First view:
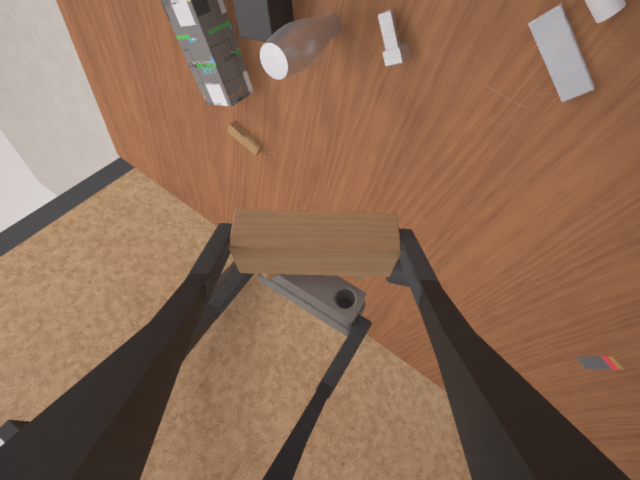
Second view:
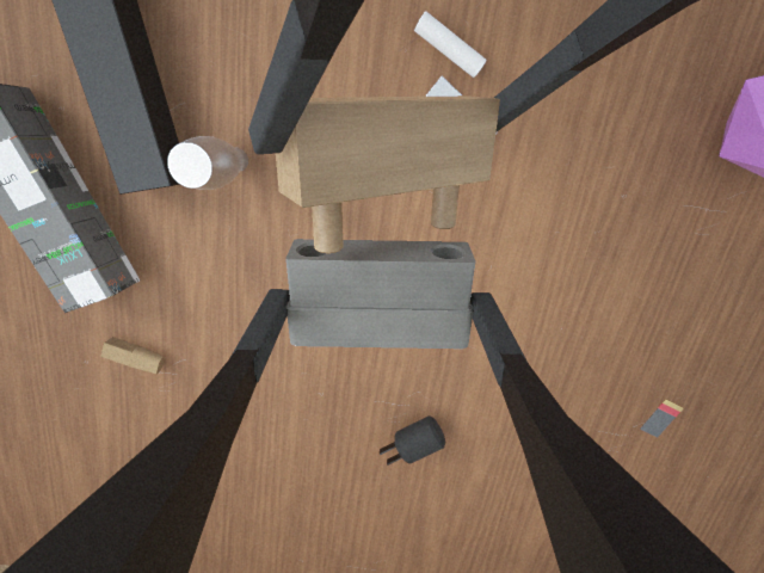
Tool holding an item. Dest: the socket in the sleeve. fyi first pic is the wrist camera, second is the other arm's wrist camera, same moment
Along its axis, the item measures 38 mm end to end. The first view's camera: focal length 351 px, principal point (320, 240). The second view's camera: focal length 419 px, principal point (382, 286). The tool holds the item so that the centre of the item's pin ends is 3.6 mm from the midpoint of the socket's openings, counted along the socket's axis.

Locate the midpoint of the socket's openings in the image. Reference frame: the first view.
(307, 275)
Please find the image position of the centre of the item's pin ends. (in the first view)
(315, 272)
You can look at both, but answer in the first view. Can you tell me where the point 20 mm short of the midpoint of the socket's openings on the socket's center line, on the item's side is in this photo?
(305, 258)
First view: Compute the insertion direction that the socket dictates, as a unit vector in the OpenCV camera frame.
[0.01, 0.44, 0.90]
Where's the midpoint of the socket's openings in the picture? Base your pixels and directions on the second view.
(381, 250)
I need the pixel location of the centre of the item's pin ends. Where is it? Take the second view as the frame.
(390, 236)
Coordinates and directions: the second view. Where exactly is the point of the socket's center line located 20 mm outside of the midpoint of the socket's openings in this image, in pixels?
(382, 184)
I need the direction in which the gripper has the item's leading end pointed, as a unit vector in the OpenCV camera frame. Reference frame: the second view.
[-0.01, 0.89, 0.45]
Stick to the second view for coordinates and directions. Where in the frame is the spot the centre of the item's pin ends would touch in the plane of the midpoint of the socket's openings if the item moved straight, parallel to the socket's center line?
(389, 247)
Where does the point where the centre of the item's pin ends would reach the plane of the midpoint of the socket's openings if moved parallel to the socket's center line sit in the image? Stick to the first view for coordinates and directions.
(315, 274)
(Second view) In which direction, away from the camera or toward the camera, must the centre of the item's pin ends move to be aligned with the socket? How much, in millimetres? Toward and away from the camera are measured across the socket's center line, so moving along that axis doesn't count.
2.0 mm toward
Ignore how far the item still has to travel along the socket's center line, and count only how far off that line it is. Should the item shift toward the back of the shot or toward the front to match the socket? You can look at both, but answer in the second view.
Toward the front
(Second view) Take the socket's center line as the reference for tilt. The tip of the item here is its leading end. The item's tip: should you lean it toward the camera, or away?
away
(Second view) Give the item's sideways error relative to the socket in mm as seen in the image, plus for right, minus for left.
+2.7 mm
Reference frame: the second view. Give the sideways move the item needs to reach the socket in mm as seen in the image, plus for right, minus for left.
-2.7 mm
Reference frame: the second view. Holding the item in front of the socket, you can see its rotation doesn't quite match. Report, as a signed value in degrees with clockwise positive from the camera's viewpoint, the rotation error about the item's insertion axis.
-32 degrees
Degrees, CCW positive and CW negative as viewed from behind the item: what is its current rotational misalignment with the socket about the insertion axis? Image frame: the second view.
32°
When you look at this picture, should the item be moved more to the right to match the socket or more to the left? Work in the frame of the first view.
left
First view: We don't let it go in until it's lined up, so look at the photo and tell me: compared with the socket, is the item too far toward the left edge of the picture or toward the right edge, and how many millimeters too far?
Toward the right edge, 3.4 mm
